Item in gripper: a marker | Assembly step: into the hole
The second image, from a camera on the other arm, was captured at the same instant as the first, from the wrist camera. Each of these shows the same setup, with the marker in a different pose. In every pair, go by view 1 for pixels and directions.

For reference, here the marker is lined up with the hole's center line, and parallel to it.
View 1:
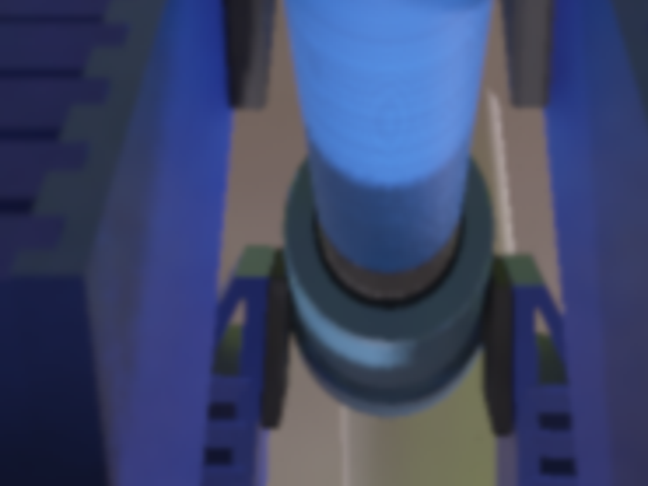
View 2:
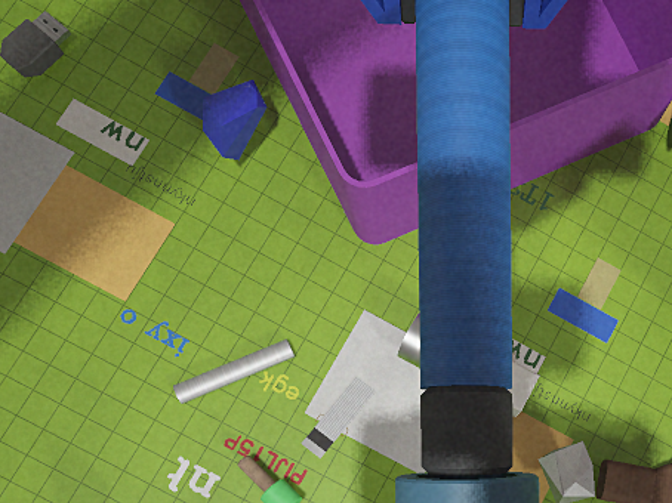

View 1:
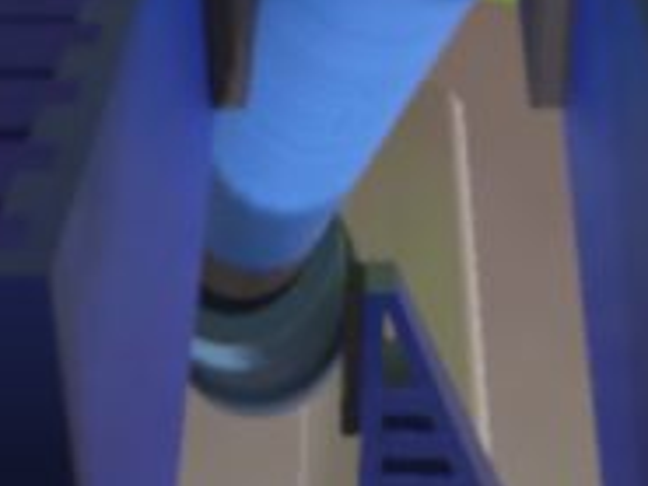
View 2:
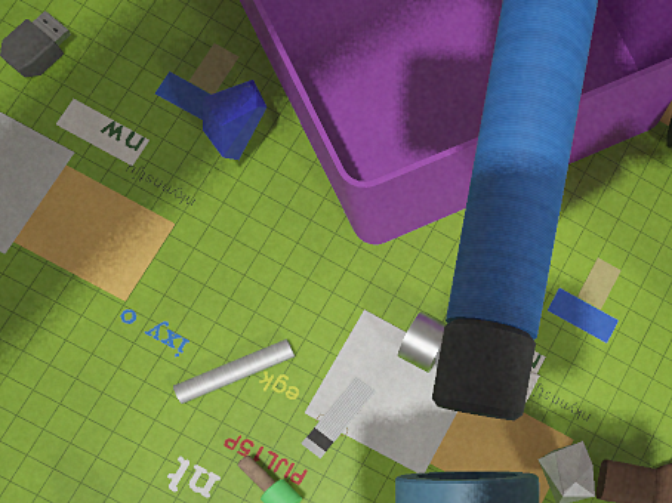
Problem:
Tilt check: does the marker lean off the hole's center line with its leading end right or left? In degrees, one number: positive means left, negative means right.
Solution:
11
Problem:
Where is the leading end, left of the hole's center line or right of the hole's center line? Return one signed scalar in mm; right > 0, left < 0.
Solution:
1.4
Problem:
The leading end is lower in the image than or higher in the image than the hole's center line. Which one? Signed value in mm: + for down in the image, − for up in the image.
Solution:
1.0
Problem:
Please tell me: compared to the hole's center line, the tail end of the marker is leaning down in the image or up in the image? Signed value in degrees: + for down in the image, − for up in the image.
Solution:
0
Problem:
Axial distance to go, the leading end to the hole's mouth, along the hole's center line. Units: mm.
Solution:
9.3 mm

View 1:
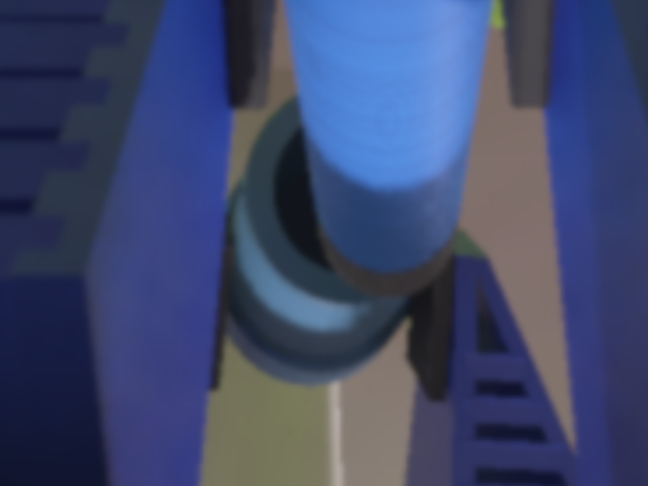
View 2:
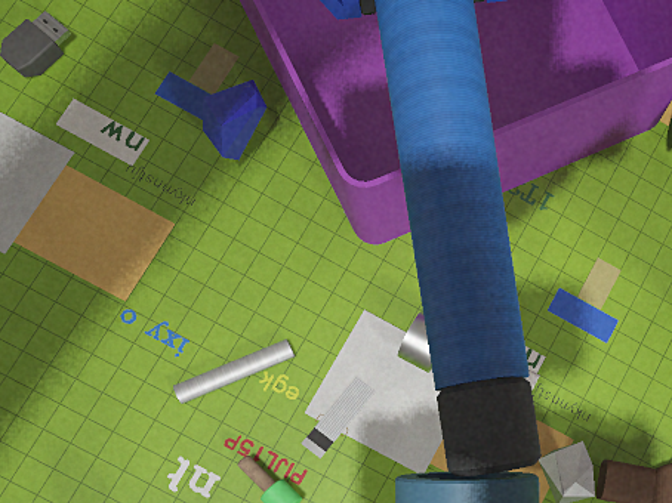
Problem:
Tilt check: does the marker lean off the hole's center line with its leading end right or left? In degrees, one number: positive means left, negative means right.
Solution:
-8
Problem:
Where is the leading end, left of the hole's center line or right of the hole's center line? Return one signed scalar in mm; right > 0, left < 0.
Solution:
4.1
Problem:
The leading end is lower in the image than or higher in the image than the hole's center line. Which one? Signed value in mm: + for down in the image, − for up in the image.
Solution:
3.2
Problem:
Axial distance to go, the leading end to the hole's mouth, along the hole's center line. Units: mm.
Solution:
1.0 mm

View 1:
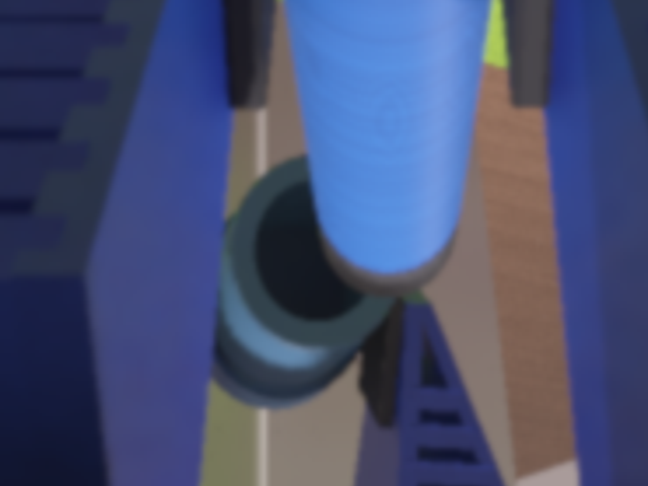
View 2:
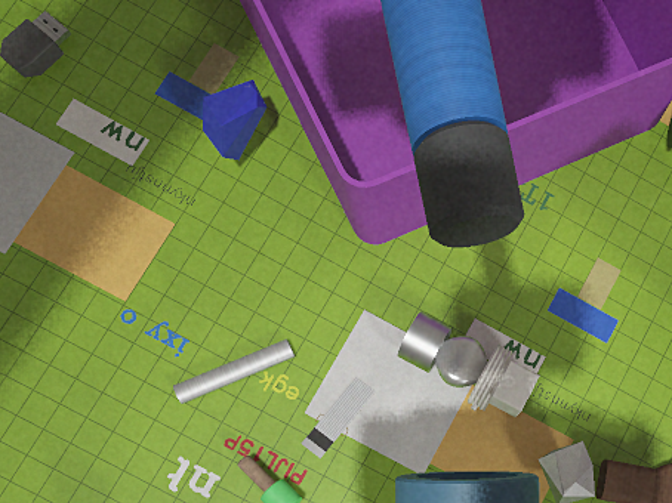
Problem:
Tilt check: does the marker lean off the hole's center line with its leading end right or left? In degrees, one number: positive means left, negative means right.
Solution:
-11
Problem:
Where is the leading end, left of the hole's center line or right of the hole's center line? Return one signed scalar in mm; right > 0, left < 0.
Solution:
1.9
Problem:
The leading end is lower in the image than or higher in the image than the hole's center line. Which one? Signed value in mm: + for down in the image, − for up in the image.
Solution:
4.3
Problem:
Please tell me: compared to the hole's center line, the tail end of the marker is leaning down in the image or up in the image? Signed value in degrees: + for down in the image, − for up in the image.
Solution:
0
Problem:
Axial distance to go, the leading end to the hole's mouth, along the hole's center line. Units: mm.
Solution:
35.0 mm

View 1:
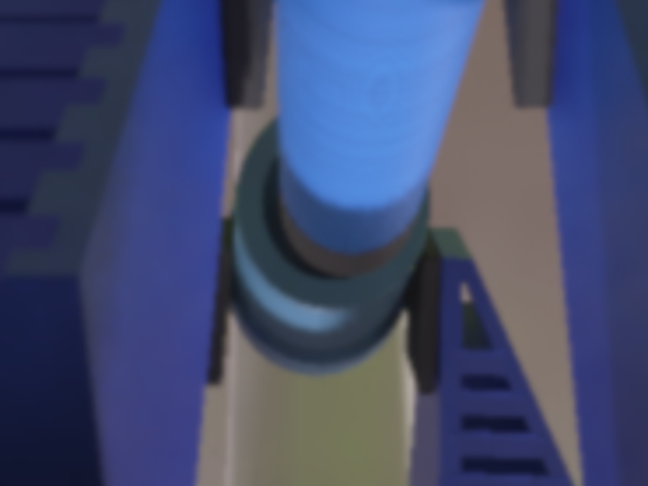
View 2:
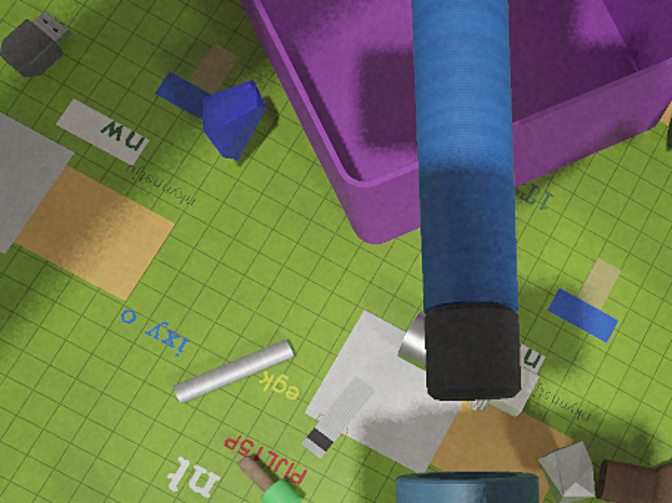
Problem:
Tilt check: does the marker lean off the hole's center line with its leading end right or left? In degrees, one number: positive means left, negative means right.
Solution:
-2
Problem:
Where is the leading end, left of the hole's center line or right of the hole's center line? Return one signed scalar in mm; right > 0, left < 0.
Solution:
1.1
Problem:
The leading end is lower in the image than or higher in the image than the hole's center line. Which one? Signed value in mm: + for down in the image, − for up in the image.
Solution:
2.4
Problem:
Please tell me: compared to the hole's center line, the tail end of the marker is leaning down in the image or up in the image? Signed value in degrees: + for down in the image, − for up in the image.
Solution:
0
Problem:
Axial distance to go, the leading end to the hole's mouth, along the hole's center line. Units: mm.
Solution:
11.5 mm
